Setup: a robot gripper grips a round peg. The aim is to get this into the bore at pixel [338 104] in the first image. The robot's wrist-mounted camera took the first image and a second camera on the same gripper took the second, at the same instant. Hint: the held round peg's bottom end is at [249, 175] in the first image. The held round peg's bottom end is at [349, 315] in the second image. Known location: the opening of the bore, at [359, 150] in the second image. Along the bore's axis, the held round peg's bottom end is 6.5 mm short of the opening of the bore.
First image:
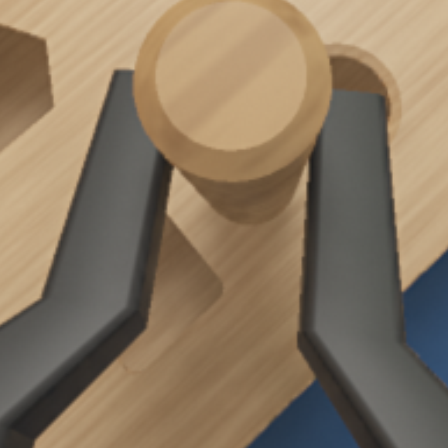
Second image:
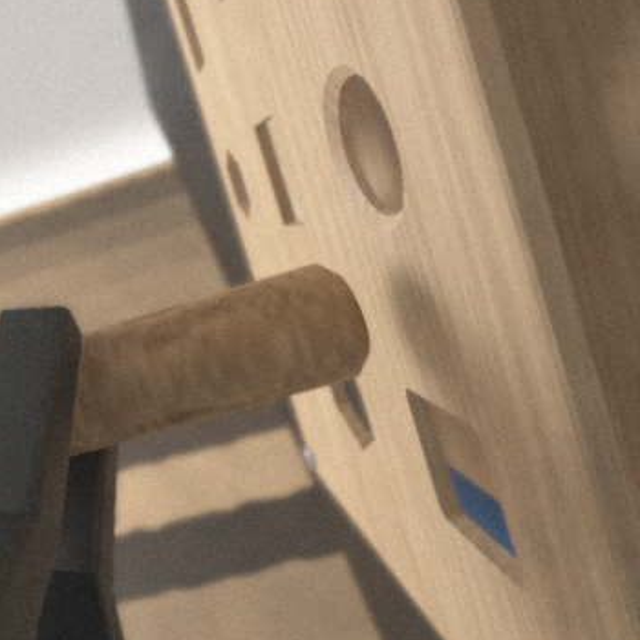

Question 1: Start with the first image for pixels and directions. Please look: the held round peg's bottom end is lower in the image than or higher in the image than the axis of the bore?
lower
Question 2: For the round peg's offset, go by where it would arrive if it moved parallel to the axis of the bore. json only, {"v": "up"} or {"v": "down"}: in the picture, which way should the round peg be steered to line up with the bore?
{"v": "up"}
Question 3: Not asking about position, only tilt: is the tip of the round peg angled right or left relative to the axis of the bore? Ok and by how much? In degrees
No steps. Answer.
0°
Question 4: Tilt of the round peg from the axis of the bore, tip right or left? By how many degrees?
0°
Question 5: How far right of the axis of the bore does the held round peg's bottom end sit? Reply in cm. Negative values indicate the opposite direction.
-1.49
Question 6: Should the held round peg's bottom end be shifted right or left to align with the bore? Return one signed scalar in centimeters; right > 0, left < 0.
+1.49
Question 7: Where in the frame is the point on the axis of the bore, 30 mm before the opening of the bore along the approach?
[358, 60]
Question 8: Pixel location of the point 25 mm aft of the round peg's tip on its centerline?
[245, 153]
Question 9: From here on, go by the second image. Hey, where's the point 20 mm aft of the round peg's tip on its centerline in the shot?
[193, 360]
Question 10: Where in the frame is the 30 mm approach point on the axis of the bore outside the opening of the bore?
[121, 226]
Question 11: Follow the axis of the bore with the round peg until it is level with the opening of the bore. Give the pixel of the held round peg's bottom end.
[402, 300]
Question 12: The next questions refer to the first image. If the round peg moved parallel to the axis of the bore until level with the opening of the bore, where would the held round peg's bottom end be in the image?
[250, 179]
